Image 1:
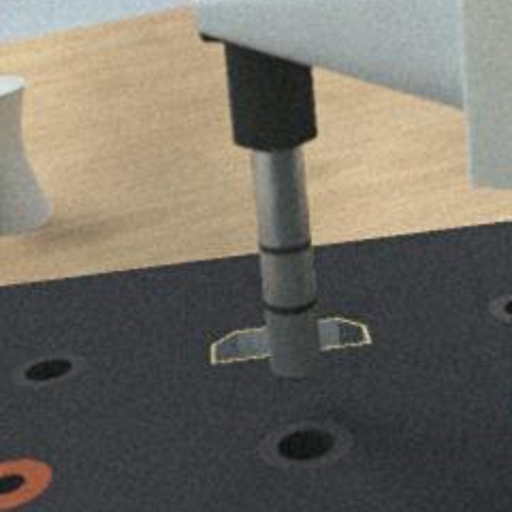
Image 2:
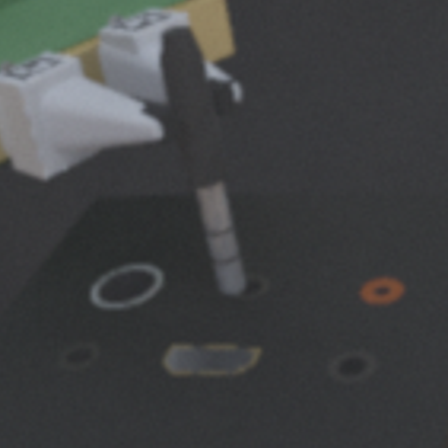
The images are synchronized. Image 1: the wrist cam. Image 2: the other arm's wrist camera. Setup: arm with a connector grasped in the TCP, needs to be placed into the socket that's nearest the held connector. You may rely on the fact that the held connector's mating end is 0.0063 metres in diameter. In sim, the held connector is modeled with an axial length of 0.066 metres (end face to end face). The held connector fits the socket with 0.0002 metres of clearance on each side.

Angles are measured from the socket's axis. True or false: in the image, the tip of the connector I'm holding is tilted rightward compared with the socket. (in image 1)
False
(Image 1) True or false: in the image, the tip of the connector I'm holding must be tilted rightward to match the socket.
True
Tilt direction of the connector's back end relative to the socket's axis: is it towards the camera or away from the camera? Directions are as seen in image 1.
Towards
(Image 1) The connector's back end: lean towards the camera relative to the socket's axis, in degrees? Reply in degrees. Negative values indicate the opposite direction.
3
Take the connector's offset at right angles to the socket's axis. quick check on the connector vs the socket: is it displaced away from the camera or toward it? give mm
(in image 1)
away from the camera, 8.3 mm
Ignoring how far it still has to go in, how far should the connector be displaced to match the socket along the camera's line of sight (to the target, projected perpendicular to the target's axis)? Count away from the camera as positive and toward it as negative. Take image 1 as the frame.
-8.3 mm
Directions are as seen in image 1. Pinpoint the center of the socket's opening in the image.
[305, 445]
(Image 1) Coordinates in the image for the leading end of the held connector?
[297, 372]
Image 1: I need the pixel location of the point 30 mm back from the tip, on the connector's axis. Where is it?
[275, 137]
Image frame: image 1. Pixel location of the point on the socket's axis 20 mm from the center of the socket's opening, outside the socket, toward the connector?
[285, 279]
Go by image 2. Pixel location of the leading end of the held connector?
[233, 289]
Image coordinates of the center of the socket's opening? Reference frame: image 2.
[248, 287]
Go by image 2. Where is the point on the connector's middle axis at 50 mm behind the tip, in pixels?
[189, 98]
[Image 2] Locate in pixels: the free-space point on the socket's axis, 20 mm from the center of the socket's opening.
[233, 219]
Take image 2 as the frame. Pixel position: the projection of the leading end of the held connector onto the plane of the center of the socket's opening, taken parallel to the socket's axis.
[237, 306]
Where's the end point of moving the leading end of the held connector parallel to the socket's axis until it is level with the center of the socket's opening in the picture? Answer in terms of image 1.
[301, 410]
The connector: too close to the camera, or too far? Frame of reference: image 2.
Too close
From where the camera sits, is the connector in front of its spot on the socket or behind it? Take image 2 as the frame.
in front
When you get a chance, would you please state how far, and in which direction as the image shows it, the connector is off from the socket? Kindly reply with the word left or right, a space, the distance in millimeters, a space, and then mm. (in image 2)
left 3.8 mm
